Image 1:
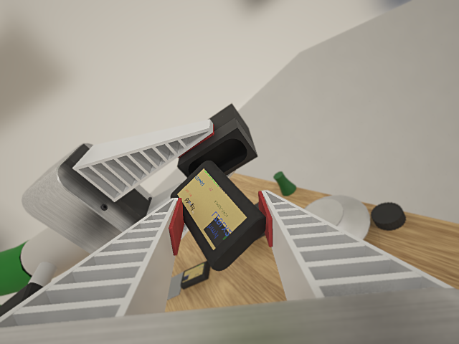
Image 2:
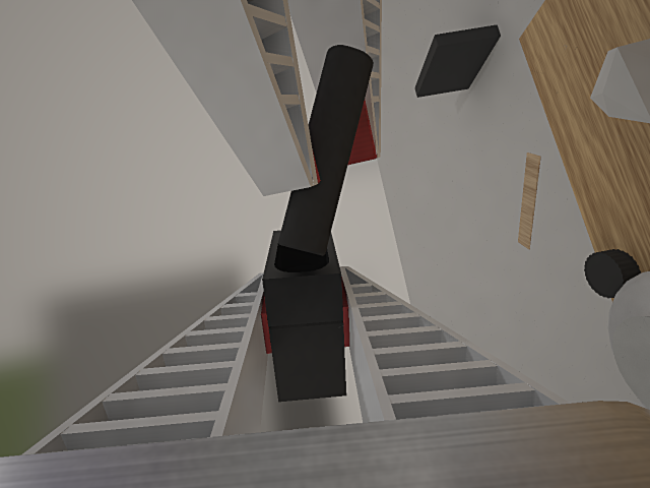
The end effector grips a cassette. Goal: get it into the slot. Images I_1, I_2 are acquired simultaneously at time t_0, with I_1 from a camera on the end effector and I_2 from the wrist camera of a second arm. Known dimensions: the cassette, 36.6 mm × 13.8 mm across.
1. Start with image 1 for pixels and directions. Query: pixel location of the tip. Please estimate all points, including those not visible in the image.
(193, 182)
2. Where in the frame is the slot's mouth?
(217, 161)
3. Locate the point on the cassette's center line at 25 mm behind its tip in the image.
(211, 205)
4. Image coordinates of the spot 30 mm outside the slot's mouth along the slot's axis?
(218, 188)
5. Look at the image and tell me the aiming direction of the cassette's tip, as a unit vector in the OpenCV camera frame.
[-0.52, -0.52, 0.68]
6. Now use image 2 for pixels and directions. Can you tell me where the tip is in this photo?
(299, 249)
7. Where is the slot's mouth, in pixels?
(301, 248)
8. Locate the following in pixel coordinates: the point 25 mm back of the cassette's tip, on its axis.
(319, 173)
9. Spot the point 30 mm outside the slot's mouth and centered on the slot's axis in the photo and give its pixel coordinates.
(295, 168)
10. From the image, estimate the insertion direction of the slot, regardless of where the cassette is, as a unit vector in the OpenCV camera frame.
[0.06, 0.93, 0.36]
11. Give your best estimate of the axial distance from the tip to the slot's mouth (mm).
7
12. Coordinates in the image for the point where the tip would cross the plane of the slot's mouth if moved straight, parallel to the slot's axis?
(301, 269)
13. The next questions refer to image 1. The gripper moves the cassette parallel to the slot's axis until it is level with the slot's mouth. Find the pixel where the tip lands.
(194, 175)
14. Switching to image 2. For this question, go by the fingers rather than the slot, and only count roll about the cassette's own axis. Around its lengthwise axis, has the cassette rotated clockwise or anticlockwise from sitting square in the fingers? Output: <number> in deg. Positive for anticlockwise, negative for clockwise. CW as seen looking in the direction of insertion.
29.5
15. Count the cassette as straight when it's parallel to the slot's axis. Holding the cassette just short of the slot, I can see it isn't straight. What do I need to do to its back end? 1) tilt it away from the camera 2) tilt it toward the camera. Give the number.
2
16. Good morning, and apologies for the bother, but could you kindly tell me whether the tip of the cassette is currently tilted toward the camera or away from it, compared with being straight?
Toward
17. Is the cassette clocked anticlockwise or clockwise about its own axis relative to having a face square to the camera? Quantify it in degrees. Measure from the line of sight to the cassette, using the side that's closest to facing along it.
2.3 deg anticlockwise
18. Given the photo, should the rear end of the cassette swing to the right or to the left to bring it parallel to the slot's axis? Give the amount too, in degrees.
19.3 deg left
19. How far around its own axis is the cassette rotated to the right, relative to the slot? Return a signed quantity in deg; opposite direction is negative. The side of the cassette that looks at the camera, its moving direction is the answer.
0.6
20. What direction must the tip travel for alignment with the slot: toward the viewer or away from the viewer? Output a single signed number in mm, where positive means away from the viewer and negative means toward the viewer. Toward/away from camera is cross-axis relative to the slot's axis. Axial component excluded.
19
